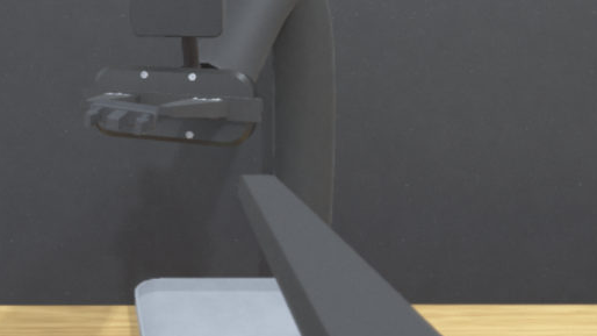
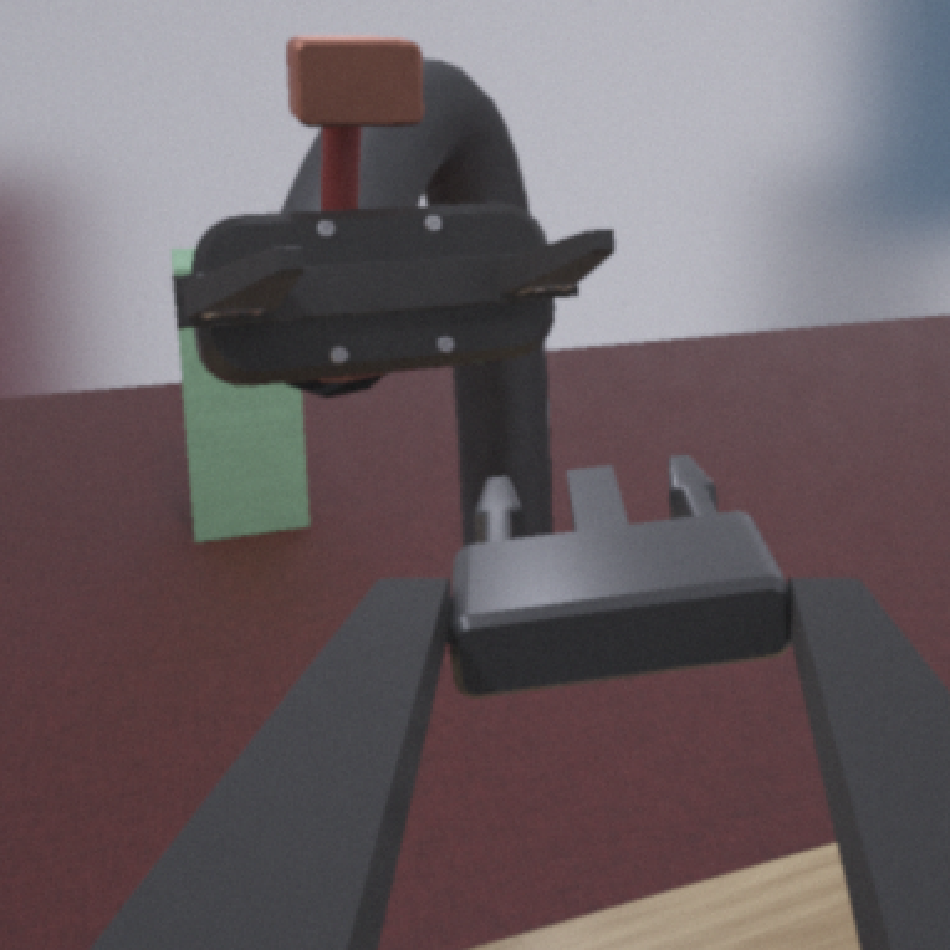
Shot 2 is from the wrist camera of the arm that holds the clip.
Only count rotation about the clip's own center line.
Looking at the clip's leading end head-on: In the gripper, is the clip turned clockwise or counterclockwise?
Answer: clockwise
